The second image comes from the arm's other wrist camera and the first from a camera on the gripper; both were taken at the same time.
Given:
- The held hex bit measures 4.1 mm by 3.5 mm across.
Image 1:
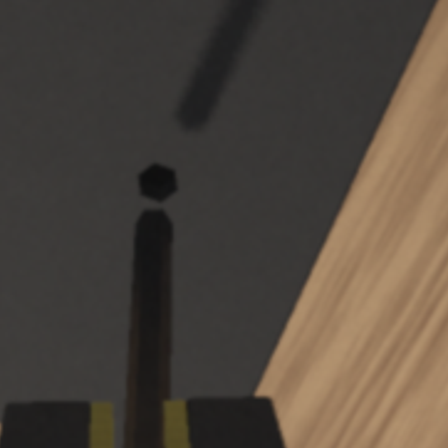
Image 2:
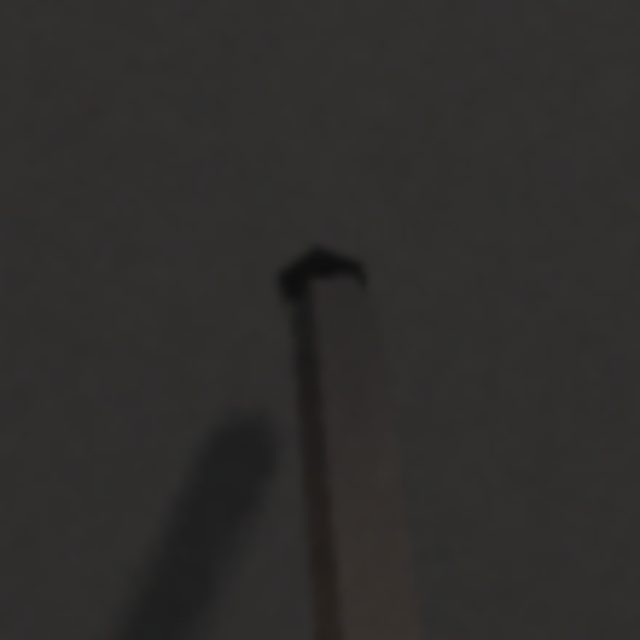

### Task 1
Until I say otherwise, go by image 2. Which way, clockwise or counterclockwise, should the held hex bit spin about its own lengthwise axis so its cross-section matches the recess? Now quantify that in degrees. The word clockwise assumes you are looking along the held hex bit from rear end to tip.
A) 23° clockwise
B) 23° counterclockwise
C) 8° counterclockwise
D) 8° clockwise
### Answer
A
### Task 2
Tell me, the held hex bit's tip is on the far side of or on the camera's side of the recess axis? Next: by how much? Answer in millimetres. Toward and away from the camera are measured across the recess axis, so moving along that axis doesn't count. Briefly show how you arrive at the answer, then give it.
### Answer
Image 2: tip at [335, 312], recess at [323, 293]
Image 1: tip at [153, 222], recess at [157, 182]
Let g be the gap along the axis, d the offset away from image 2's camera, and s the offset to the right in image 2
s ≈ 0.5 mm
In image 2 it looks 0.9 mm out along the axis: 0.36 g + 0.93 d = 0.9
In image 1 it looks 4.3 mm out along the axis: 0.36 g - 0.93 d - 0.03 s = 4.3
Solving: g = 7.2 mm, d = -1.8 mm
So: camera's side, 1.8 mm
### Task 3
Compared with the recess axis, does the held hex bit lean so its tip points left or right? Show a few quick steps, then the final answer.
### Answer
Tip at [335, 312]
30 mm back along its center line: [359, 566]
If it were straight, that would be at [340, 583]
The difference has a component of 20.1 px right
At about 25.03 px/mm, that's 20.1 / 25.03 = 0.8 mm
Its rear end leans asin(0.8 / 30) = 2° that way, so its tip points left
So: left
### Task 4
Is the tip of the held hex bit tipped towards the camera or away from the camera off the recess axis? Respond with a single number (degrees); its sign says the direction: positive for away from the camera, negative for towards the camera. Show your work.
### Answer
If it were straight, the held hex bit would be seen about 21° from end-on
It's seen about 20° from end-on
Its rear end leans 21 - 20 = 1° towards the camera, so its tip points away from the camera
So: 1
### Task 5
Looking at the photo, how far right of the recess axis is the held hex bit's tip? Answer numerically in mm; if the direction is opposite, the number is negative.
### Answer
0.5
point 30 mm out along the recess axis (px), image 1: [162, 292]
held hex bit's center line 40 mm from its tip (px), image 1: [148, 399]
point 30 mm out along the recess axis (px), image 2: [326, 551]
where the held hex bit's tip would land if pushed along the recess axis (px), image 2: [334, 256]
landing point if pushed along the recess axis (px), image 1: [153, 198]
